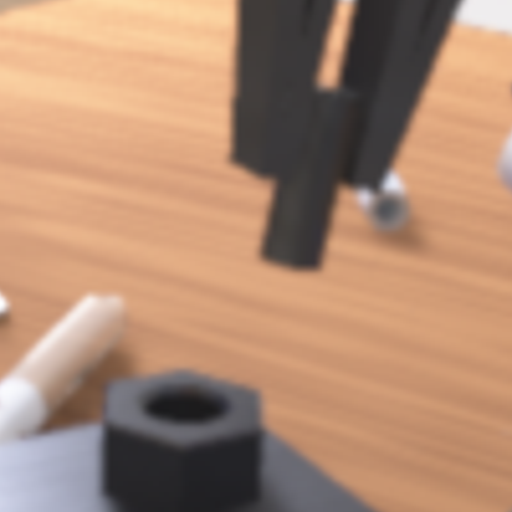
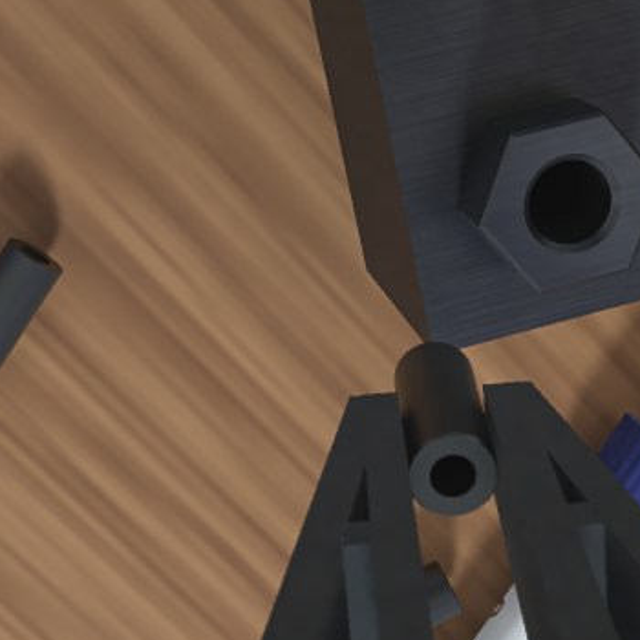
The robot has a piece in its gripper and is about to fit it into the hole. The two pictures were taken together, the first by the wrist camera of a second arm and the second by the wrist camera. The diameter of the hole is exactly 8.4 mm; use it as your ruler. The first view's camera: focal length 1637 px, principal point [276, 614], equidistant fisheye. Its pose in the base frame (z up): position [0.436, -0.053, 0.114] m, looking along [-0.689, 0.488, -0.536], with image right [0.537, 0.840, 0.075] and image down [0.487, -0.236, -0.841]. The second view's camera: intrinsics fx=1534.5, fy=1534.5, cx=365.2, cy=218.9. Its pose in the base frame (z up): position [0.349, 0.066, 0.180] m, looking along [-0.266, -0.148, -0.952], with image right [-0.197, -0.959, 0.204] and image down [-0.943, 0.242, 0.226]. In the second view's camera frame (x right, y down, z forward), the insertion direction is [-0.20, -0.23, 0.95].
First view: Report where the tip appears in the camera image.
[289, 262]
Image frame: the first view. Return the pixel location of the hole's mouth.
[183, 403]
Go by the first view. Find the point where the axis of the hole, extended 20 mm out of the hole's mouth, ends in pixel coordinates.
[194, 218]
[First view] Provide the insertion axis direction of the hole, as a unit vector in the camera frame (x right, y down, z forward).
[-0.08, 0.84, 0.54]
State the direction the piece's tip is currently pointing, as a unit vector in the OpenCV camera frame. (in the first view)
[-0.21, 0.88, 0.42]
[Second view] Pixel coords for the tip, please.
[433, 379]
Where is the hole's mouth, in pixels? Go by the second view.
[572, 203]
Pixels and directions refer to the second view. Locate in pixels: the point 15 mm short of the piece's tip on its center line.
[448, 450]
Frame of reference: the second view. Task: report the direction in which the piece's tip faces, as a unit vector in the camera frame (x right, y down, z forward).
[-0.03, -0.29, 0.96]
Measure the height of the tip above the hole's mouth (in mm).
9.5 mm
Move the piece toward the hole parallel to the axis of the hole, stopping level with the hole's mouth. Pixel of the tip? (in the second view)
[409, 347]
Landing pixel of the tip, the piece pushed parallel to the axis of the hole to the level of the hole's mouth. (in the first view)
[283, 340]
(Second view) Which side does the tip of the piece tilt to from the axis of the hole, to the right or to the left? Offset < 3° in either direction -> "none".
Right
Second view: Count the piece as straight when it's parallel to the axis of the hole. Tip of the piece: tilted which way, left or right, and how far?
10° to the right
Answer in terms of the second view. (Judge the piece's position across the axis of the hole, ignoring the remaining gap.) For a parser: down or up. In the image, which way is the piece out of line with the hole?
down
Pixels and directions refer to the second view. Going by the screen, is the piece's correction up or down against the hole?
The correction is up on the screen.
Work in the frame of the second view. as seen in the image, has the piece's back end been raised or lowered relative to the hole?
it's been lowered.
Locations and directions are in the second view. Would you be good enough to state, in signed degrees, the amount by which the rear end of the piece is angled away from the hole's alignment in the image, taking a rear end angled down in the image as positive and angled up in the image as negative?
+3°
